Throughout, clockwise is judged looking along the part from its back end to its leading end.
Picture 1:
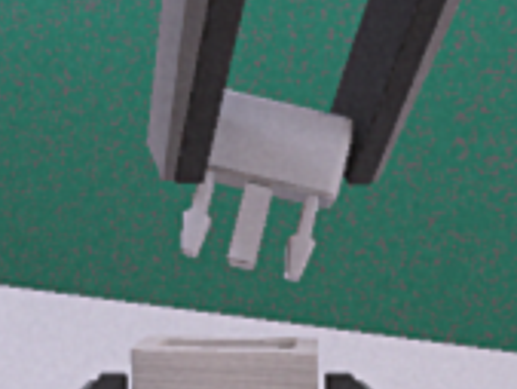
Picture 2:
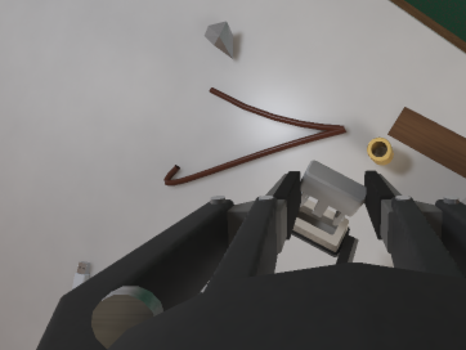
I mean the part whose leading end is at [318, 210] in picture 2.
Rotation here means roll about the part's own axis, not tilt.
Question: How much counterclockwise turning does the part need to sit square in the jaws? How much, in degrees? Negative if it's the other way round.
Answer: 22
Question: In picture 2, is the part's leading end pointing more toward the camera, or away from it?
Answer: Away
